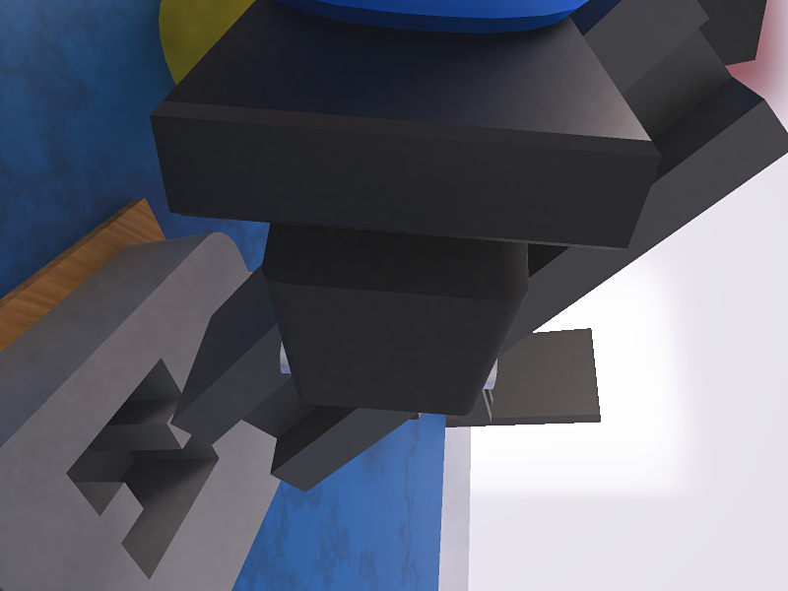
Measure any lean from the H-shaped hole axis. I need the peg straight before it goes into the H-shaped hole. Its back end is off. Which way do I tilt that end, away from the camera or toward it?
Away from the camera.

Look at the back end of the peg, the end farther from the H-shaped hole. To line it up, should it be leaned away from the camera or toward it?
Away

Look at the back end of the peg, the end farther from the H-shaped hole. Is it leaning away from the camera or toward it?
Toward it

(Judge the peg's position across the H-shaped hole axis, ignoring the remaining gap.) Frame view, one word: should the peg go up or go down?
down

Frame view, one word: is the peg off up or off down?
up

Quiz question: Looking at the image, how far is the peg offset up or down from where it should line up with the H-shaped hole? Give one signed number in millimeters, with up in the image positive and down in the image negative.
+12 mm

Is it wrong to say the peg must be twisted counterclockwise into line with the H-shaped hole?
Yes

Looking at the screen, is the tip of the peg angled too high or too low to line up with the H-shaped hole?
Too low

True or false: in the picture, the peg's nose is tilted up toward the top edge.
False

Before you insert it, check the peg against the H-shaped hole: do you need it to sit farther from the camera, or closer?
Farther

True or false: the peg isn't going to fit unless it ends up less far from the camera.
False
